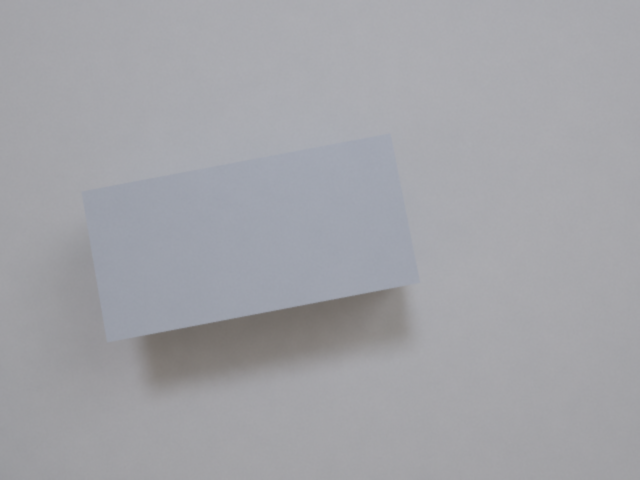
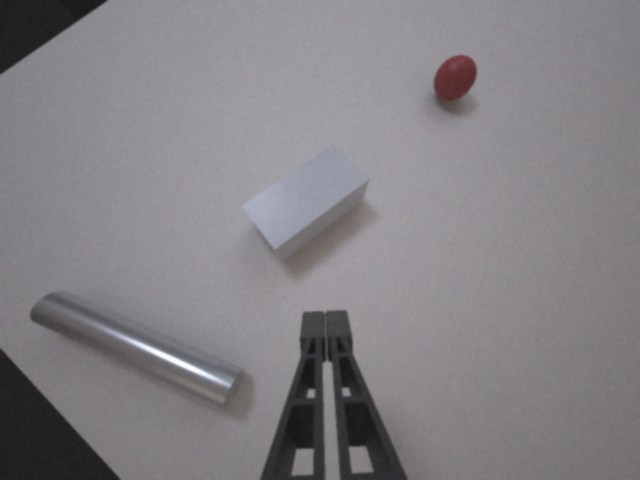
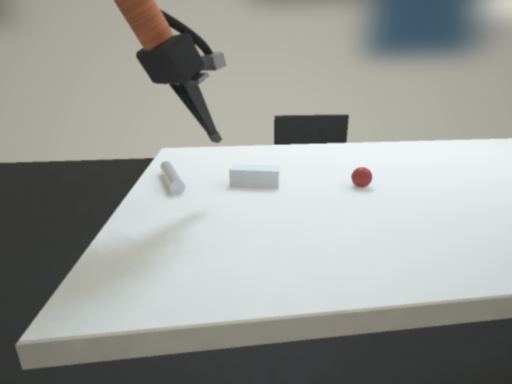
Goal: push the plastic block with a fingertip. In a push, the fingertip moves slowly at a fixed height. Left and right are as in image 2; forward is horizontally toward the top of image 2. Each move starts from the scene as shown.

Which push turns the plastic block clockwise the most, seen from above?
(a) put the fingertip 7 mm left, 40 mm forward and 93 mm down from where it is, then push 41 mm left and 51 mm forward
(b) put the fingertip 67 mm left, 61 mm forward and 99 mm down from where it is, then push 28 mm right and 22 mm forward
(a)

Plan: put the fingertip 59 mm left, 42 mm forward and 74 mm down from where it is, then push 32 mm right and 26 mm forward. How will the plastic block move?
It slides, and turns counterclockwise by about 10° (seen from above).

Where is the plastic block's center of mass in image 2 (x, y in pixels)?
(307, 202)

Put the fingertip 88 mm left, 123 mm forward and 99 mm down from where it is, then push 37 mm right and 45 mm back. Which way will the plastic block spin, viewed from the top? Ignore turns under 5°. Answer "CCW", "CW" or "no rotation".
CCW

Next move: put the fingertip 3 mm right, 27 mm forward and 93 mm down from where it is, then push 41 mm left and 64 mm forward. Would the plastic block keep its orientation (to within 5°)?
No

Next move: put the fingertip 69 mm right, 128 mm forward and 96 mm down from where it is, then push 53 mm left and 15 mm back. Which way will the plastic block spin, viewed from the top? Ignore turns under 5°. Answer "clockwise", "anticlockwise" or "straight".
straight
